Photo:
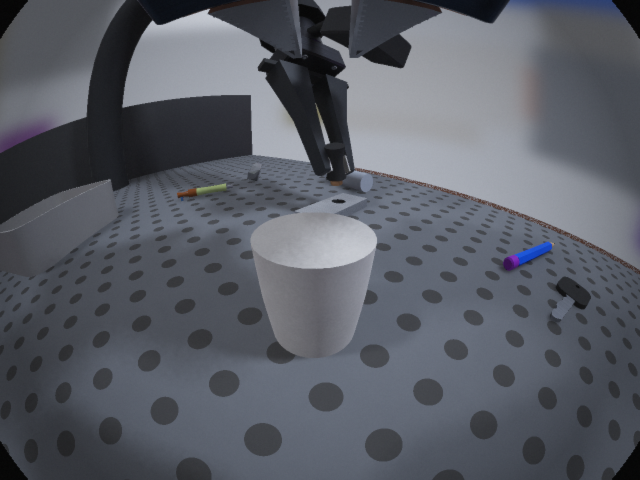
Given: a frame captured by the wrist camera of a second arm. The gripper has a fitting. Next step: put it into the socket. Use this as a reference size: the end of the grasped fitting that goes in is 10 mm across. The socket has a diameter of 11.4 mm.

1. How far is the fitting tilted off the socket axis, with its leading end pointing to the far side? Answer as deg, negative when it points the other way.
15
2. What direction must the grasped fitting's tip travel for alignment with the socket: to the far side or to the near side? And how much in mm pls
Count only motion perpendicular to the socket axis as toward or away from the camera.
Hard to tell from this view: somewhere between 17.0 mm to the near side and 5.0 mm to the near side. A closer look or another angle would help.
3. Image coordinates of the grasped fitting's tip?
(336, 183)
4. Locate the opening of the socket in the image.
(338, 201)
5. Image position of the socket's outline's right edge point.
(345, 201)
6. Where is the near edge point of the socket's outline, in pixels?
(338, 203)
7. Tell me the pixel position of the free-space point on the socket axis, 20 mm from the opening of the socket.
(339, 176)
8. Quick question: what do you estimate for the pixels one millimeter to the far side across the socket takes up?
0.4
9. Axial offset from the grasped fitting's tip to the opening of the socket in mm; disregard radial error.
12.7 mm
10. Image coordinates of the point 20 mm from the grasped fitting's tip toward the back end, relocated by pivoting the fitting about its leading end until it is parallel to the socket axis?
(337, 158)
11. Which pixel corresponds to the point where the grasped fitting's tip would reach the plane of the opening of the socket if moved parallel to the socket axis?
(336, 198)
